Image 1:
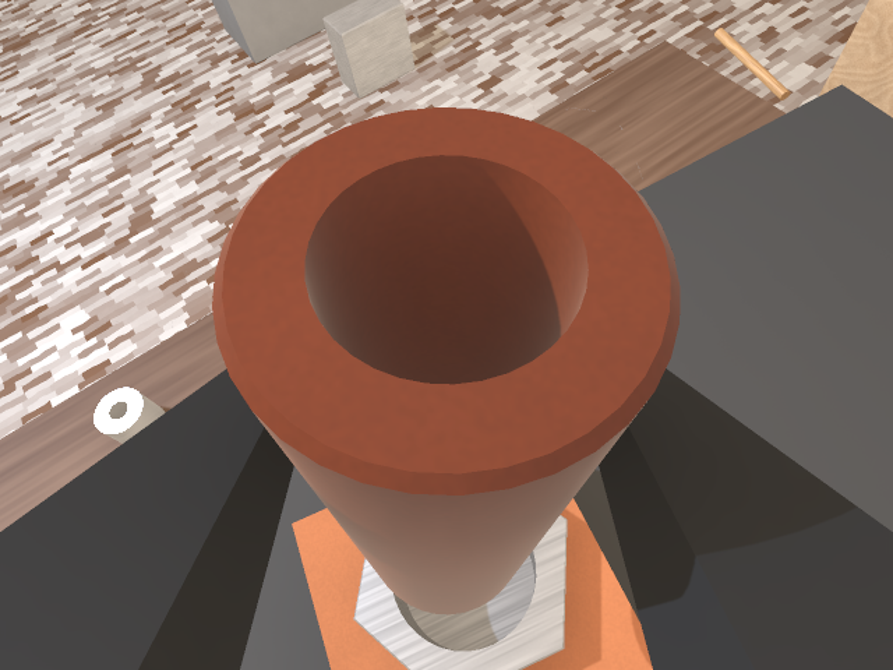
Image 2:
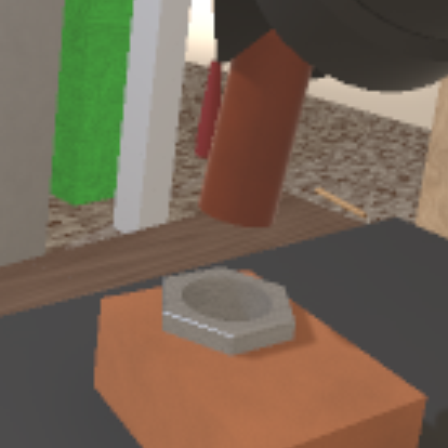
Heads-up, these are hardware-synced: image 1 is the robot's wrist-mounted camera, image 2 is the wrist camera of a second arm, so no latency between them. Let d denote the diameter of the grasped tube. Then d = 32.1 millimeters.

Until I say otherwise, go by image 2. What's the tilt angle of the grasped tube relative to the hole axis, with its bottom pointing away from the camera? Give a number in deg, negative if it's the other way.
-1.8
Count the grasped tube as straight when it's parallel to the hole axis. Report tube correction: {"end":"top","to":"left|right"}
{"end":"top","to":"left"}
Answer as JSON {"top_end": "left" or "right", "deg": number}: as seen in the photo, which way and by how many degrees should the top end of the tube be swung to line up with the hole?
{"top_end": "left", "deg": 6.1}
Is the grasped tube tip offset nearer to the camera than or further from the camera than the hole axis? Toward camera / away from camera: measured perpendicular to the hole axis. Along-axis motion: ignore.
further
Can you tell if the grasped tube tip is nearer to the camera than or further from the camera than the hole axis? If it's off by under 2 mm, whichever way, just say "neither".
further
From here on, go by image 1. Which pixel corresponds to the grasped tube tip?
(446, 528)
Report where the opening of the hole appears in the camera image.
(462, 568)
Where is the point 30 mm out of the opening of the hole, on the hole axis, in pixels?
(450, 548)
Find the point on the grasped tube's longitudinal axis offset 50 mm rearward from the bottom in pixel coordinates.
(446, 451)
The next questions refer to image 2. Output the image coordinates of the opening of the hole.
(227, 298)
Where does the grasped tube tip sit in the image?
(236, 211)
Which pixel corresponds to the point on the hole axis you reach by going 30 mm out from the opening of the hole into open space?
(235, 230)
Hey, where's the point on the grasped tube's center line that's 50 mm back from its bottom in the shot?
(264, 94)
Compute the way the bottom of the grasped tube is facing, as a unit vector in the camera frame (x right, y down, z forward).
[-0.22, 0.96, 0.17]
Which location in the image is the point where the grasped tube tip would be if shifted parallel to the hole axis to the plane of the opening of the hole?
(225, 295)
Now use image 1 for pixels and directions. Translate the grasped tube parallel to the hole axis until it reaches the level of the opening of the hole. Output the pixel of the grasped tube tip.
(462, 556)
